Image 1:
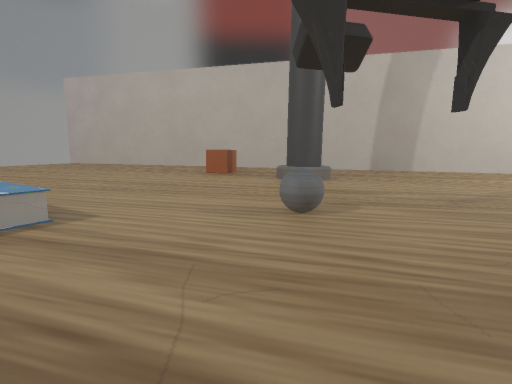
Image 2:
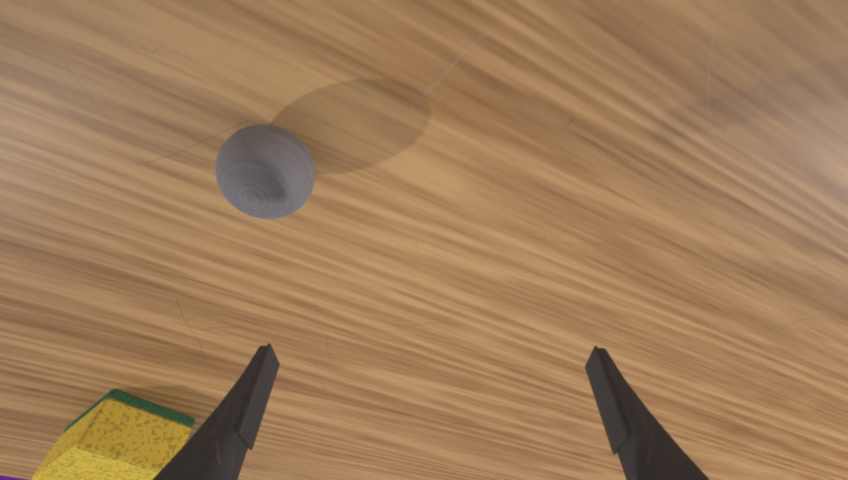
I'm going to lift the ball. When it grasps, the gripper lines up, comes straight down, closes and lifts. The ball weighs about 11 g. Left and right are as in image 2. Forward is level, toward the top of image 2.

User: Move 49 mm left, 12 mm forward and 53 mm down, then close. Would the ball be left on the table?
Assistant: Yes

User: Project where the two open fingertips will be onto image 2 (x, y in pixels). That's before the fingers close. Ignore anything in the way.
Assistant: [178, 209] and [421, 209]

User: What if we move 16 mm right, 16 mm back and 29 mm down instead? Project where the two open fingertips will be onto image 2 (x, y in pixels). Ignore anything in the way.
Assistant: [353, 310] and [599, 312]

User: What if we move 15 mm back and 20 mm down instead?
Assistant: [303, 327] and [559, 328]

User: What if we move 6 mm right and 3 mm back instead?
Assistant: [298, 359] and [607, 362]
